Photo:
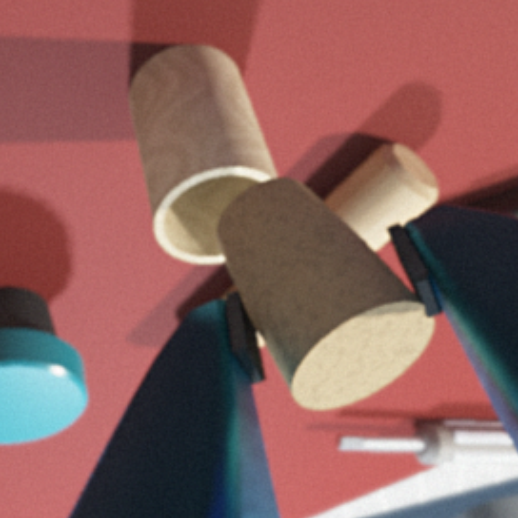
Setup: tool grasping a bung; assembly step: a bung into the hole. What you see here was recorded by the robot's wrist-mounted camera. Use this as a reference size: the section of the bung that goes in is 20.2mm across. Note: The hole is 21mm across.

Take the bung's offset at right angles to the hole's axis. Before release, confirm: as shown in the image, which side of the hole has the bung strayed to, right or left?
Right

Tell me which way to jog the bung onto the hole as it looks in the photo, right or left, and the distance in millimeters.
Left, 6.8 millimeters

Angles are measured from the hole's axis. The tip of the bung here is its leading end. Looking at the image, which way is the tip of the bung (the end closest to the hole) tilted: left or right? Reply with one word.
left

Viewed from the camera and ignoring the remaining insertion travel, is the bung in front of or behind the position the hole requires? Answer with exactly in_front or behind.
in_front

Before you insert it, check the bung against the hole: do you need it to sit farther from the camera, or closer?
Farther
